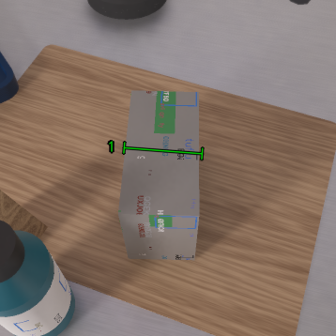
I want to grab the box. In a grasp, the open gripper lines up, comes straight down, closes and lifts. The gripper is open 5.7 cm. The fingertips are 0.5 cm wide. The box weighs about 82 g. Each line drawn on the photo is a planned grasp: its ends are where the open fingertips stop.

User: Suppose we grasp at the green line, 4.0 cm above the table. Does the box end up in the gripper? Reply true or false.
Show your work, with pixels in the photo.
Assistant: Open fingertips: [124, 147] and [202, 153]
Way in: clear.
The fingers overlap it by 2.9 cm from their tips.
Width at the pads: 4.7 cm
Once gripped, the pads press on it head-on.
Weight: about 82 g
Center of mass: [163, 176], 1.8 cm horizontally from the middle of where it's gripped
The pads can hold that.
Answer: true
